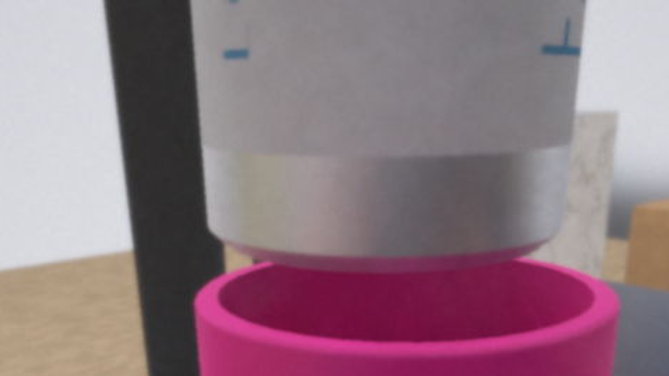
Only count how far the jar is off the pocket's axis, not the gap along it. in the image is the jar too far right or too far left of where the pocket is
too far left
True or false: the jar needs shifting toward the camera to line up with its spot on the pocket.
True
